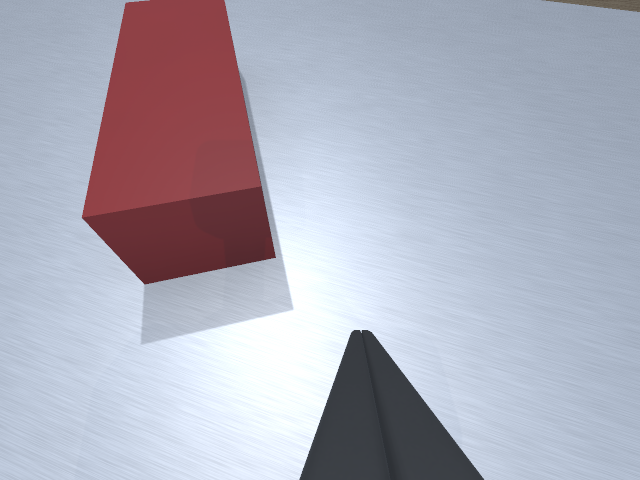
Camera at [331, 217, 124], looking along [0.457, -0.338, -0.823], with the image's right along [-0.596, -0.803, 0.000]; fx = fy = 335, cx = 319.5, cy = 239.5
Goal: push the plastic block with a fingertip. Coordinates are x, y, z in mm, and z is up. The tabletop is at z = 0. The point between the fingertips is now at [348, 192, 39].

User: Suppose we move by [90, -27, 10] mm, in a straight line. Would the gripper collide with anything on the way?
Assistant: No.
